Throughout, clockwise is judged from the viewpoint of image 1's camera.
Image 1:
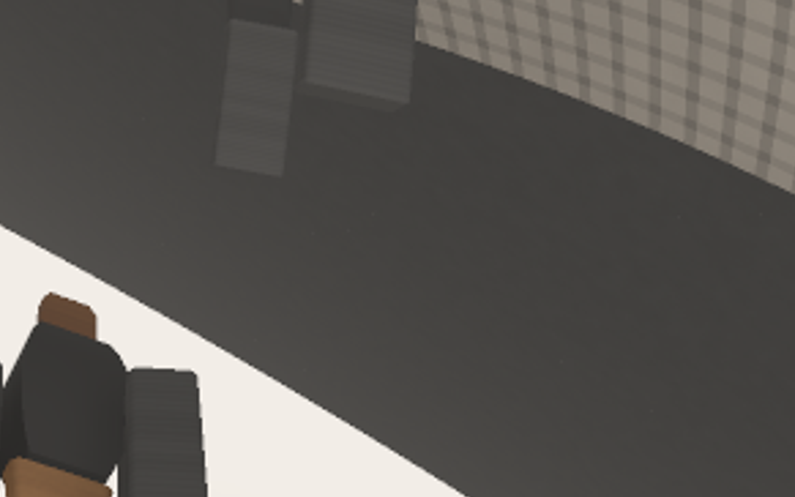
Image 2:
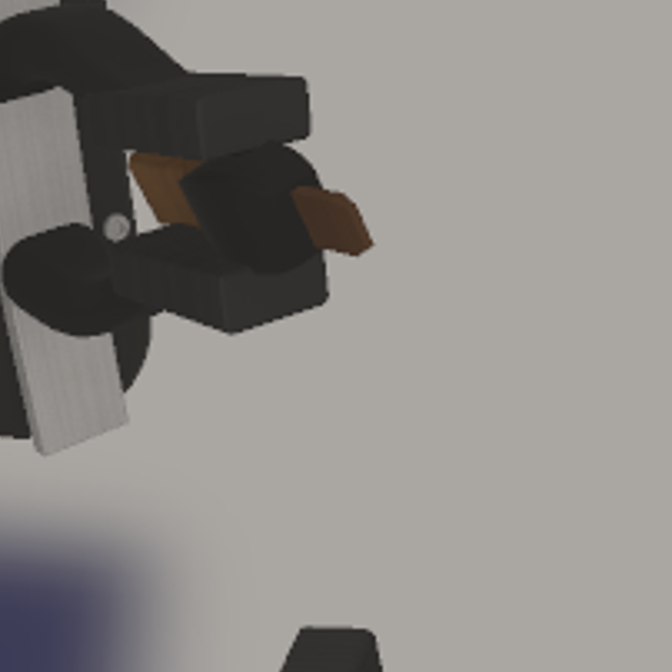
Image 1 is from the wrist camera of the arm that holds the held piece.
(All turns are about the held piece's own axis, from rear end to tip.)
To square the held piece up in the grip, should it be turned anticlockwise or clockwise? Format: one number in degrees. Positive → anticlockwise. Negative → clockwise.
20
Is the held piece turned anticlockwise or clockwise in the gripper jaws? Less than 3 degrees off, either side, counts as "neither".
clockwise
